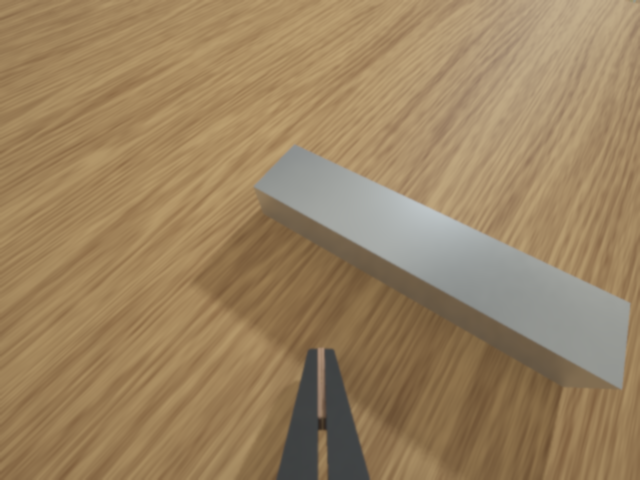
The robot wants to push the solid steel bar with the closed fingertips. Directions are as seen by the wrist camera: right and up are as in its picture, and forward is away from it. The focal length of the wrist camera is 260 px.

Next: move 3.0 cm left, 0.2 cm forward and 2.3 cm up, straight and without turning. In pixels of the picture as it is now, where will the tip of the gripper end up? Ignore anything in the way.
(250, 295)

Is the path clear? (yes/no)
yes

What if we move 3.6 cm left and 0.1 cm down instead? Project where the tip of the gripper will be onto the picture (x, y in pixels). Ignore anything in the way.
(234, 354)
